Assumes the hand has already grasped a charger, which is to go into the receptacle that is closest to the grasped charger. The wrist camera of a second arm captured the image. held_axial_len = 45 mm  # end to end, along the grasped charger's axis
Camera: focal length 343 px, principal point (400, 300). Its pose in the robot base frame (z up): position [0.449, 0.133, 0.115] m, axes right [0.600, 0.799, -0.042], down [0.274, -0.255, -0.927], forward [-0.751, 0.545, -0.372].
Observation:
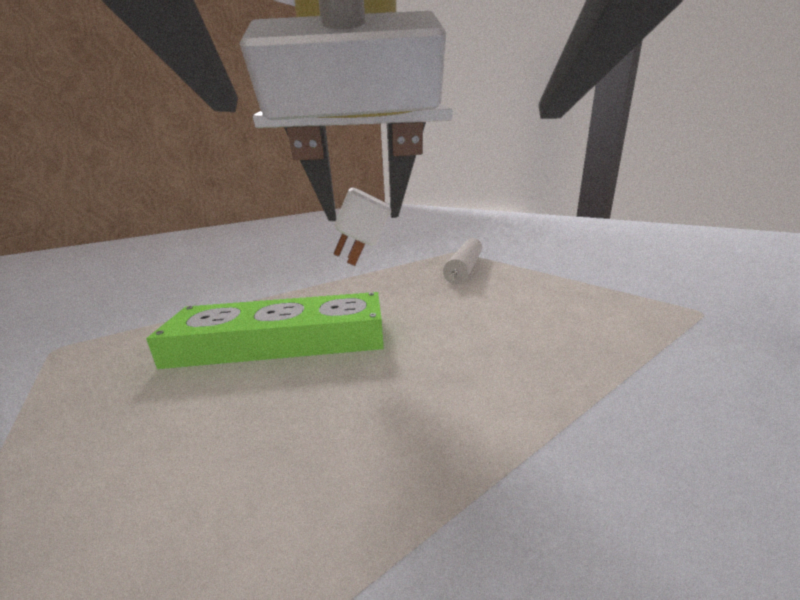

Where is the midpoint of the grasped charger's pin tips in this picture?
(344, 258)
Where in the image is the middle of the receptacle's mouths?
(343, 306)
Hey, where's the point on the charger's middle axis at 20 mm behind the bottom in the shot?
(355, 232)
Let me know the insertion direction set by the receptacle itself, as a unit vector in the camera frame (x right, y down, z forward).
[0.04, 0.93, 0.37]
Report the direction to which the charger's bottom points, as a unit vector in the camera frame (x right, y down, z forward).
[-0.44, 0.84, 0.31]
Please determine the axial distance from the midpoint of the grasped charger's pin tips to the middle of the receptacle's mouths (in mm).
33.1
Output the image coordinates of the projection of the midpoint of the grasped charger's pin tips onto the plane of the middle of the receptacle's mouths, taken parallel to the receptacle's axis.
(348, 303)
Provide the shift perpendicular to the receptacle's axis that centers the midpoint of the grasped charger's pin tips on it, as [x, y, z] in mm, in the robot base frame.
[2.3, -6.0, 0.0]
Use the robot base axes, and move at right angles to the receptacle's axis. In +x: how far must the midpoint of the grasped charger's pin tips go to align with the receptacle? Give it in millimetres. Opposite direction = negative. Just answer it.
+2.3
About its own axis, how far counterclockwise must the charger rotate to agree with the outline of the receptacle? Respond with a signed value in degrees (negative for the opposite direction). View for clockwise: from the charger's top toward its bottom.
0
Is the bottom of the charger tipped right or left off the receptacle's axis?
left
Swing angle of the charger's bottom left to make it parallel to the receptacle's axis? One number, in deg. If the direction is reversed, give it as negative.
-28
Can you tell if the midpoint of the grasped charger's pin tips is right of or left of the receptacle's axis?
right
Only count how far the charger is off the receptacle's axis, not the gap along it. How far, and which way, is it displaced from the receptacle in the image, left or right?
4.4 mm right
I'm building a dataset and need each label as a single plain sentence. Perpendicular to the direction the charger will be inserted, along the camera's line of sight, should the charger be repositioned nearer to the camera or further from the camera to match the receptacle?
It should be repositioned nearer to the camera.
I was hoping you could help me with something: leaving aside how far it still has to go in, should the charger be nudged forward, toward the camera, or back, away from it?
forward
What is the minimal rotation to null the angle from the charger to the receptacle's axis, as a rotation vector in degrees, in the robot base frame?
[24, -16, 0]
